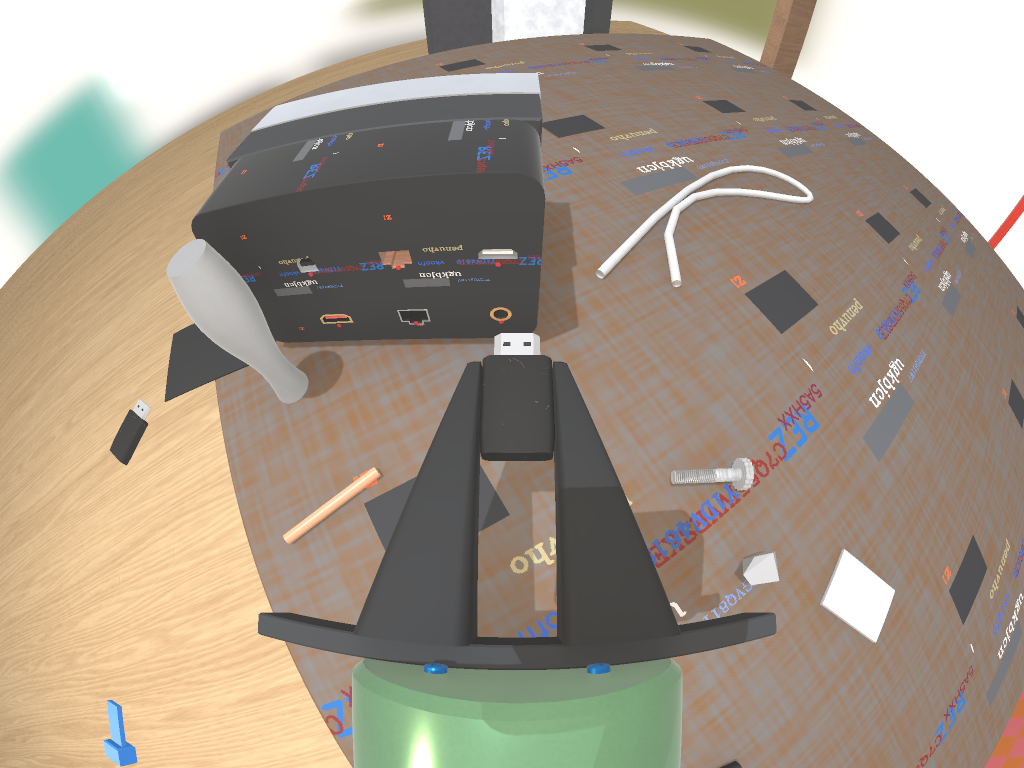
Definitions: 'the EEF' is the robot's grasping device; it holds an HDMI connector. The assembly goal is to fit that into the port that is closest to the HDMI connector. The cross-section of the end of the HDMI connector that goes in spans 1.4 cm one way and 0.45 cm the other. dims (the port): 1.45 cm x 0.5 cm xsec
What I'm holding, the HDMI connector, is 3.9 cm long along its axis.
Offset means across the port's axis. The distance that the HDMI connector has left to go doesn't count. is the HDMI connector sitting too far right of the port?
yes
